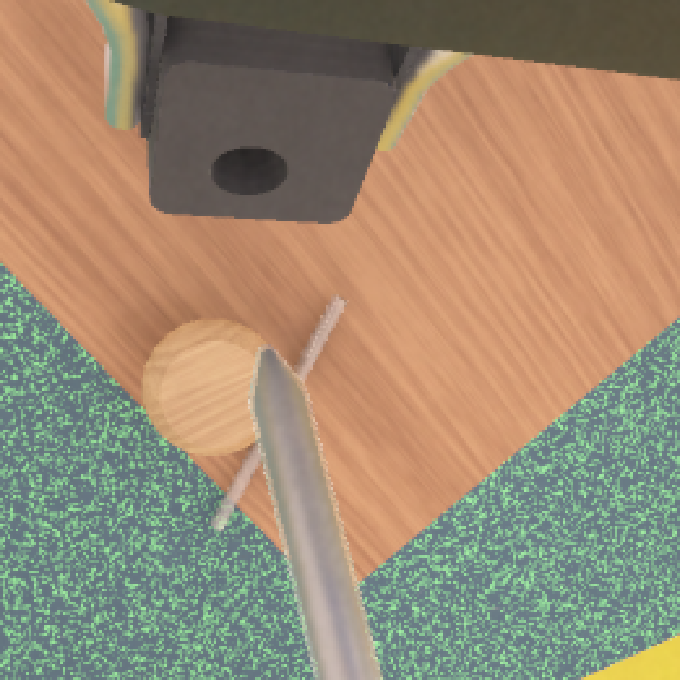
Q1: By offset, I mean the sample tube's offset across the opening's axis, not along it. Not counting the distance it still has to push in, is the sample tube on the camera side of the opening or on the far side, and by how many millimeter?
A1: On the far side, 3.8 mm.

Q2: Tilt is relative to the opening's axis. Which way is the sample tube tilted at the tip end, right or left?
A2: Left
